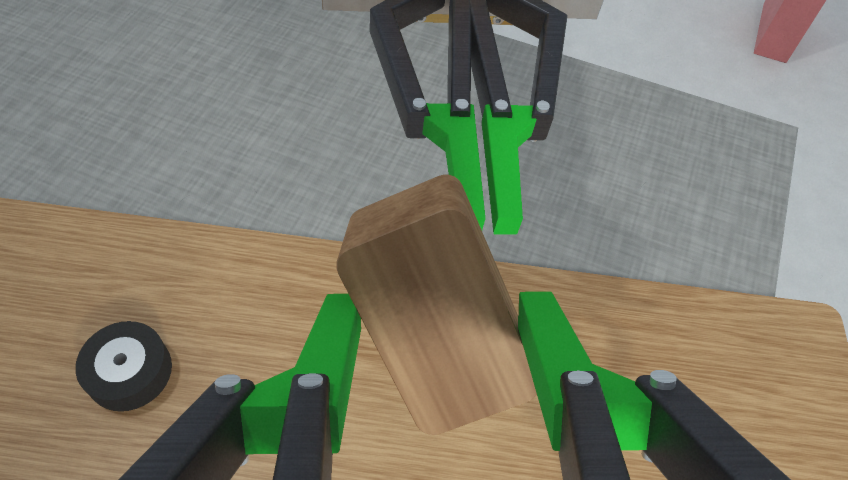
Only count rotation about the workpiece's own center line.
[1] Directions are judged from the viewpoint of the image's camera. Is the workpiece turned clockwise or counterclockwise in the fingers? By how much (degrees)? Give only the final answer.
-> 23° counterclockwise
